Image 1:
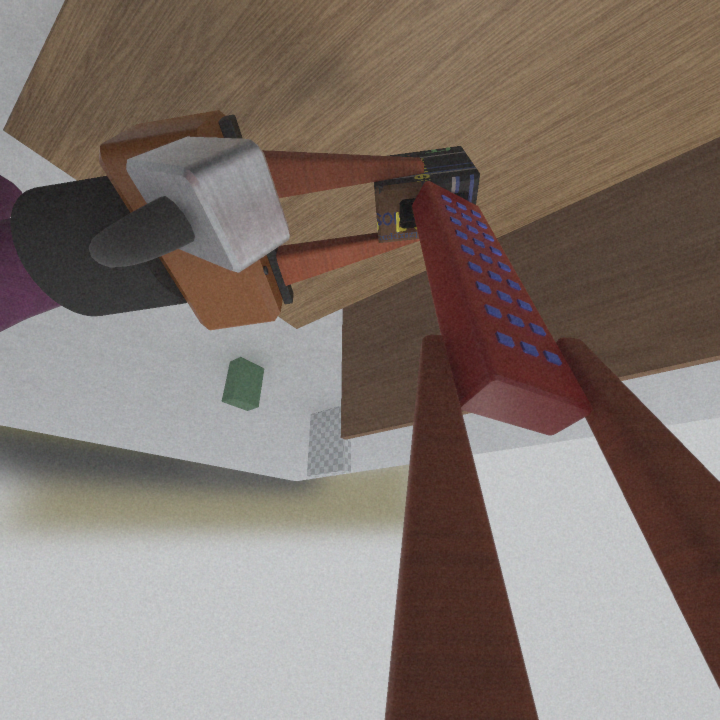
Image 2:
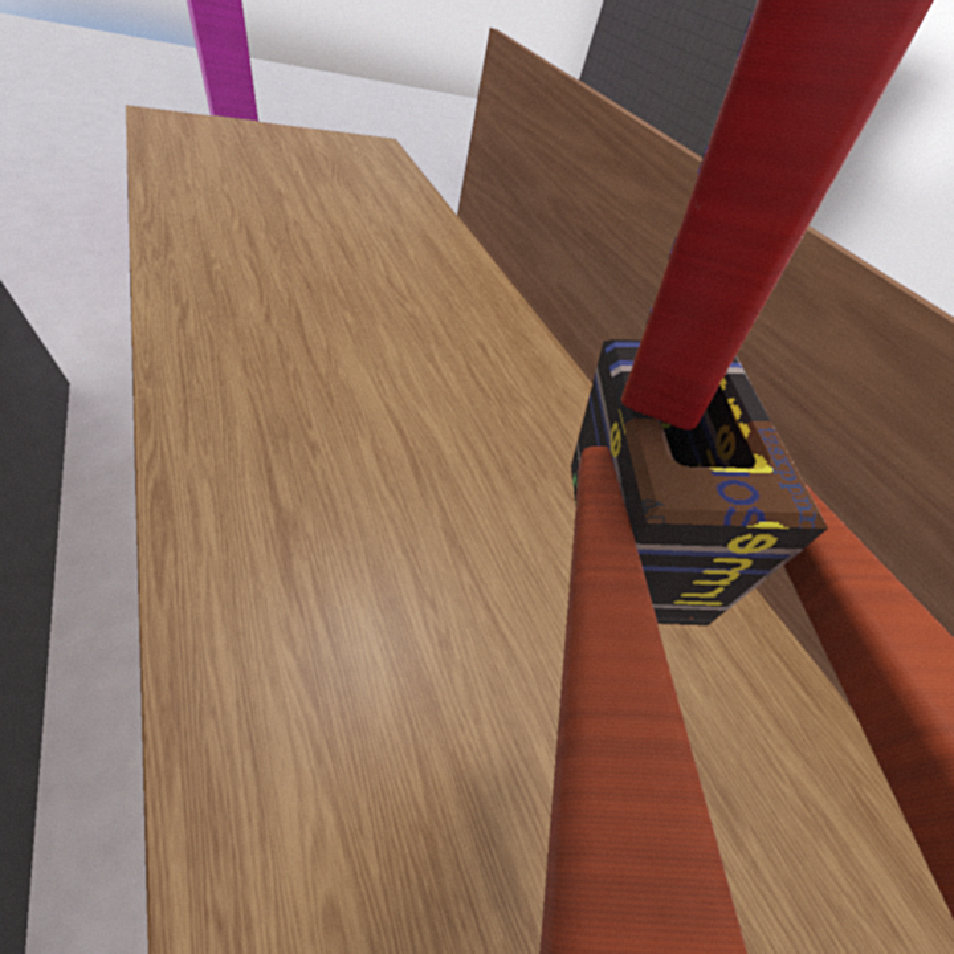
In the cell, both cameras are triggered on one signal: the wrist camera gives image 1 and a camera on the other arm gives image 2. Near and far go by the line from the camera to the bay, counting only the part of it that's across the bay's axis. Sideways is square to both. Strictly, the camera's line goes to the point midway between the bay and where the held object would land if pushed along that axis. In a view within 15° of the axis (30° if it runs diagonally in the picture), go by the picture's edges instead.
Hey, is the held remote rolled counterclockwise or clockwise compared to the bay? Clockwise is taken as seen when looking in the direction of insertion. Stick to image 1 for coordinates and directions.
Clockwise
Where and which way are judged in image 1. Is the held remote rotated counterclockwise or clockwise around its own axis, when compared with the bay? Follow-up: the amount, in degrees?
Clockwise, 31°
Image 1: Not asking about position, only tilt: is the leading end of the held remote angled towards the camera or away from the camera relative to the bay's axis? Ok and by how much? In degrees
0°
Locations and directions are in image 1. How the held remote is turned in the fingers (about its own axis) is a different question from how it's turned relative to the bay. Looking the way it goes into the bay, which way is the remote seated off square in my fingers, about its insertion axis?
Clockwise
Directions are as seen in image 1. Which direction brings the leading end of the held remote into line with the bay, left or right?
Left
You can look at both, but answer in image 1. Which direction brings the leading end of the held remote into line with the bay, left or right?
Left
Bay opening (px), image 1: (432,212)
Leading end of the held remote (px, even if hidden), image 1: (445,207)
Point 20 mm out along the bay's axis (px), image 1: (437,229)
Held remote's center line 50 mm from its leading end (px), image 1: (464,255)
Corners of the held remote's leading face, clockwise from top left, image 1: (426,181), (478,208), (462,230), (412,206)
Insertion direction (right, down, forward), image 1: [0.02, -0.73, 0.68]
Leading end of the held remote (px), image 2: (678,374)
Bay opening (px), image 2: (696,399)
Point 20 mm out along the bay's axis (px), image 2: (741,314)
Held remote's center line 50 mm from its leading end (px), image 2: (820,62)
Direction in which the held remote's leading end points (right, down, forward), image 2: [0.01, 0.61, 0.79]
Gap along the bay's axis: 1.3 mm
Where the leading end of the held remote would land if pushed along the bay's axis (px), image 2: (676,379)
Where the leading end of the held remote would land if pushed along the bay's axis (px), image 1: (445,206)
